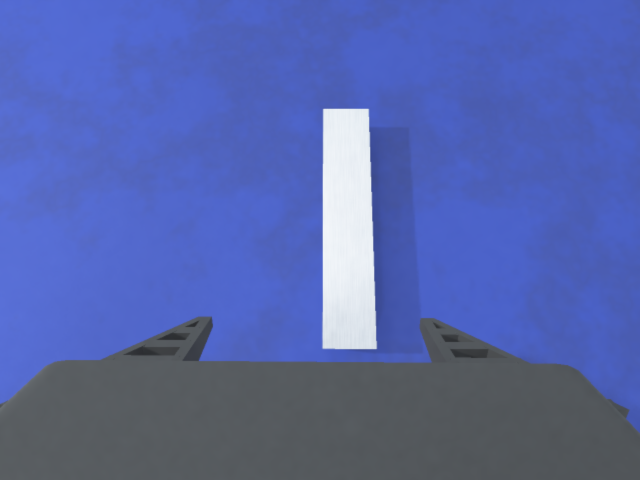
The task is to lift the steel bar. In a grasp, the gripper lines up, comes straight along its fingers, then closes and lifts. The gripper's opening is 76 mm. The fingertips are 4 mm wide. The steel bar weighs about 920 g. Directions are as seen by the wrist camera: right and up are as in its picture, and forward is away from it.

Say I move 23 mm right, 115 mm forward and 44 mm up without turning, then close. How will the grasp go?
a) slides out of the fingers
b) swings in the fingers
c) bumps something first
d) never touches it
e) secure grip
e
